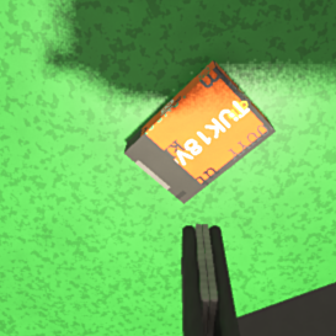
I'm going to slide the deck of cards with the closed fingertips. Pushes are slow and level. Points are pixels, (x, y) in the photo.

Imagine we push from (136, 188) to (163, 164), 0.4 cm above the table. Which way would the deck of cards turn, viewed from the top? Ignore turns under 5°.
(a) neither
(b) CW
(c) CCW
a
